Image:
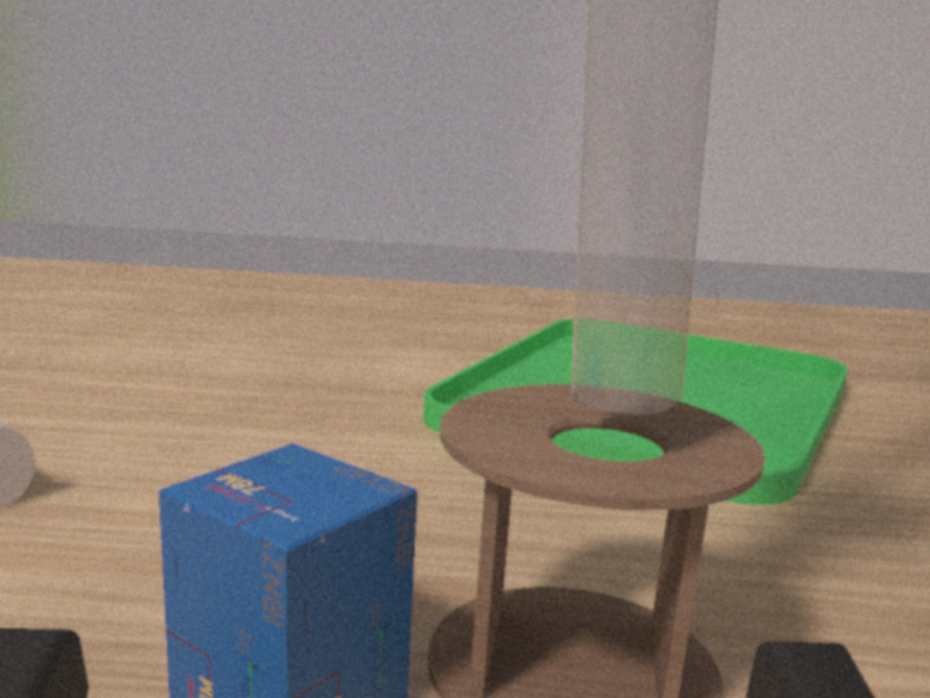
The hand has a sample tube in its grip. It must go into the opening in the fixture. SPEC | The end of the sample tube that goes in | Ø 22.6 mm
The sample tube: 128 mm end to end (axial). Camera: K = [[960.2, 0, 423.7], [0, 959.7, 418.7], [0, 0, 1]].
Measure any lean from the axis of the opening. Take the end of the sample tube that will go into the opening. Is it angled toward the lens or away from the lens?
Away from the lens
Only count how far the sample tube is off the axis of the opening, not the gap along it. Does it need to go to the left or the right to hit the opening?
left
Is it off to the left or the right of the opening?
right
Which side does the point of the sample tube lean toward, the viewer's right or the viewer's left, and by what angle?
The viewer's right, 3°
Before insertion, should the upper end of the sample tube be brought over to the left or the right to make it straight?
right
